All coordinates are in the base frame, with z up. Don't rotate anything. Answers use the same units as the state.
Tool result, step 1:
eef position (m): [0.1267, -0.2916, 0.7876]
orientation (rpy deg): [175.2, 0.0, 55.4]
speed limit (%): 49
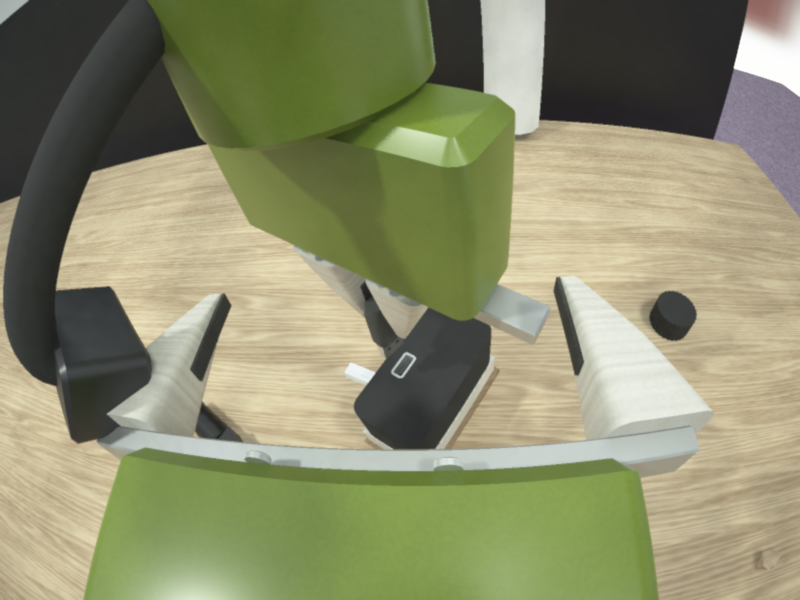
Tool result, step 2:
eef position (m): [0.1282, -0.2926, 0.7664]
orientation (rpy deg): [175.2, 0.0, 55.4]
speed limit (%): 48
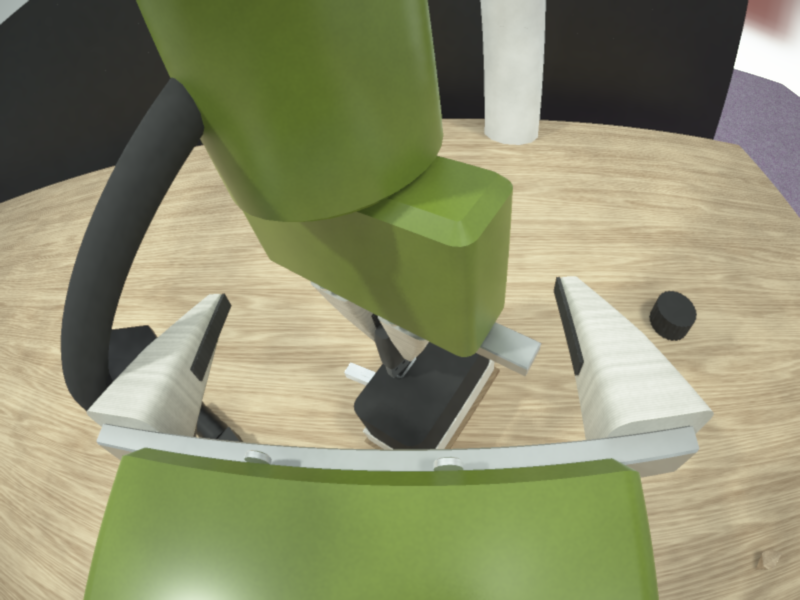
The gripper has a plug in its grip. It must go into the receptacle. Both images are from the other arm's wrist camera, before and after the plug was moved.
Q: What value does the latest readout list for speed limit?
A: 48%

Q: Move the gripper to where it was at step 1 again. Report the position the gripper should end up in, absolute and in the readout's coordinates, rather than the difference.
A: [0.1267, -0.2916, 0.7876]

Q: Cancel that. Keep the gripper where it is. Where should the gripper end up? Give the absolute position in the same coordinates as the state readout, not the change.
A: [0.1282, -0.2926, 0.7664]
